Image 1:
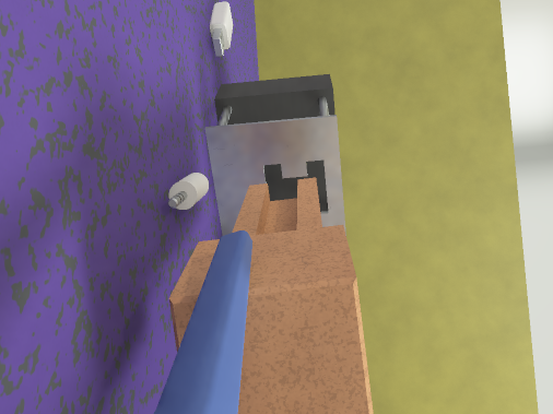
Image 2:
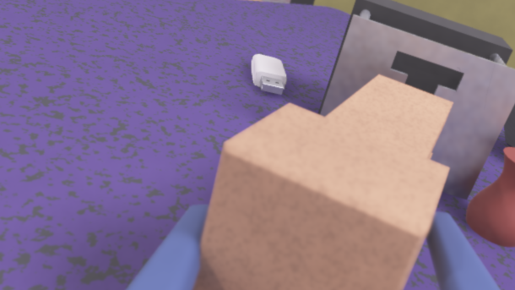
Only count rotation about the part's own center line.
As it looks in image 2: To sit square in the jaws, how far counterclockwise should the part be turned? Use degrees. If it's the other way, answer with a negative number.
15
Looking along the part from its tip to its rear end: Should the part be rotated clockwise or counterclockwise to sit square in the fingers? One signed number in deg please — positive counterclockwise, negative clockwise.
-15
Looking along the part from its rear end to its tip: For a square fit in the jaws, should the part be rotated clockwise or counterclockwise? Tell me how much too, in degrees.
15 deg counterclockwise
